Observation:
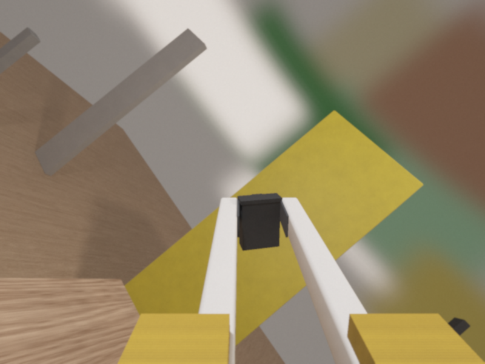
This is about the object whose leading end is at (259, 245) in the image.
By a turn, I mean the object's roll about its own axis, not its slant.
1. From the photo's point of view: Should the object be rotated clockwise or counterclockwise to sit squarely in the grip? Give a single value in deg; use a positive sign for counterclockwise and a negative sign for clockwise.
-12

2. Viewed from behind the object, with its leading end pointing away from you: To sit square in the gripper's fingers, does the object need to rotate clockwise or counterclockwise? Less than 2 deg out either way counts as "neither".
clockwise

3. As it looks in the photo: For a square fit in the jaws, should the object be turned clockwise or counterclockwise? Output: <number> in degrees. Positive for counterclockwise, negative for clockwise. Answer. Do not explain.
-12
